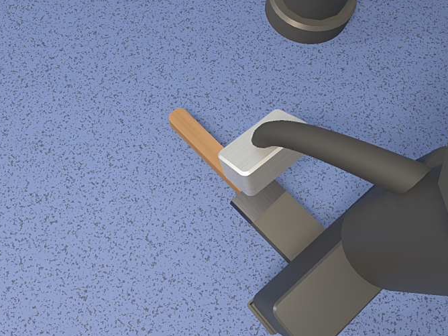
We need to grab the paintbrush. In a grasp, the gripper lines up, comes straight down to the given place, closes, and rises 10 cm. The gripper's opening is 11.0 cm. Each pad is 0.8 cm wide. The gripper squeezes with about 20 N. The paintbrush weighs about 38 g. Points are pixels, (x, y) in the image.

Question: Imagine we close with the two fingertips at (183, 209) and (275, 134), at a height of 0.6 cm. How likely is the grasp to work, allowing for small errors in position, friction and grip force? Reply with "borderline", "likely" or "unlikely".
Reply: likely
